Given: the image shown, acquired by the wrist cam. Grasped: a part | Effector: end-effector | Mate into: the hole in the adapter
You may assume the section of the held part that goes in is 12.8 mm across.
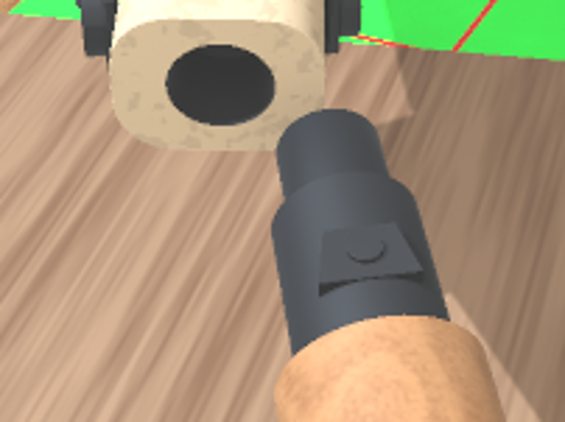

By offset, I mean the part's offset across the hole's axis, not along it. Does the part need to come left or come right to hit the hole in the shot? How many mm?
Left, 12.9 mm
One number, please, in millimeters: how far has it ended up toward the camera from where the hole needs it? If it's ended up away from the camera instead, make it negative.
-7.6 mm
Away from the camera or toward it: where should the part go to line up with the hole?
Toward it
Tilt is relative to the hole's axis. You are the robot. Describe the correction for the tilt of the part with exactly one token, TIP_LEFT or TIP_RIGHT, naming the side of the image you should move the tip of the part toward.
TIP_RIGHT
